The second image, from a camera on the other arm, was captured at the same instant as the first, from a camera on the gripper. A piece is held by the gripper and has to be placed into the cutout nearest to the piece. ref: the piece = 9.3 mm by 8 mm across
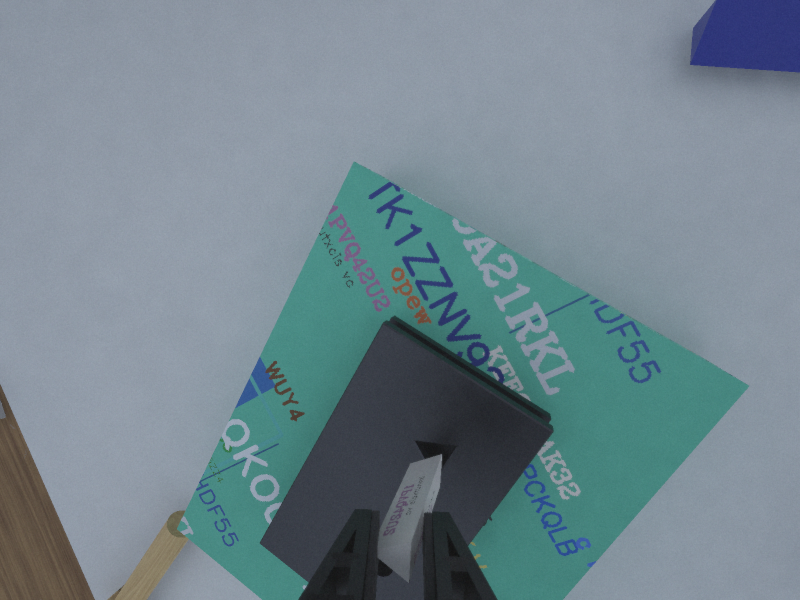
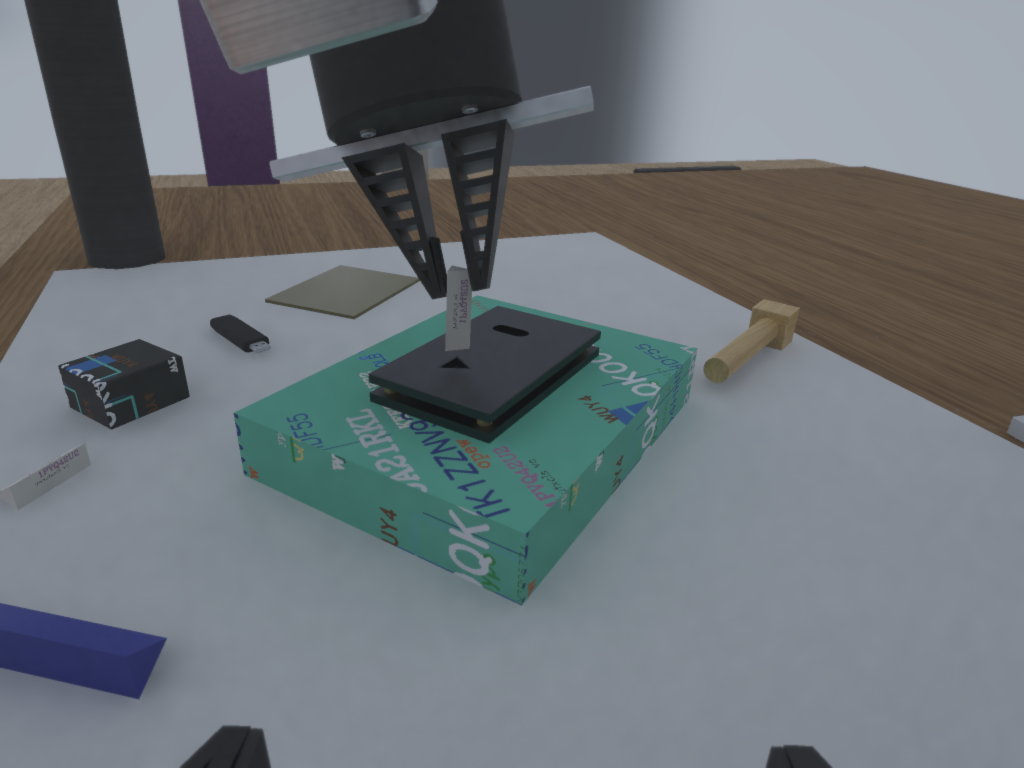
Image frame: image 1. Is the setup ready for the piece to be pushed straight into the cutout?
No. Swing the piece's tail end 5° nearer to the camera, pivoting on its tip. Turn it 26° clockwise, as seen from its tail end. Then slide it straight in.
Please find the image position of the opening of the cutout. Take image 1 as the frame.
(435, 455)
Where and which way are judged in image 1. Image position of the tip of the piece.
(430, 468)
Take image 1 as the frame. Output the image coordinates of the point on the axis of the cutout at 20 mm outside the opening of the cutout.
(418, 500)
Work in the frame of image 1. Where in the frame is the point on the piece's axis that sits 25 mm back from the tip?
(401, 544)
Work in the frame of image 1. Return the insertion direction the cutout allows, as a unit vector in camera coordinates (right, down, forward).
[0.27, -0.13, 0.95]
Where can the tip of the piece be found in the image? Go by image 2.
(454, 347)
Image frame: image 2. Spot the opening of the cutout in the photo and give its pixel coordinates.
(455, 363)
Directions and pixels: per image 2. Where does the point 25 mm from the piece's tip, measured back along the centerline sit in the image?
(457, 278)
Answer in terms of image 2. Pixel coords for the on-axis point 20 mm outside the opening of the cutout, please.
(455, 312)
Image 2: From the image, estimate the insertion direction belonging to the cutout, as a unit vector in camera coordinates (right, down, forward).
[-0.04, 0.89, 0.45]
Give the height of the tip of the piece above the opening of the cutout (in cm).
0.66 cm
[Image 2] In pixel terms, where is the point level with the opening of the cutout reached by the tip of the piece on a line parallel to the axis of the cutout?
(454, 364)
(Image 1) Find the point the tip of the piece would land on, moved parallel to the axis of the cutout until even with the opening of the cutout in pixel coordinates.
(435, 455)
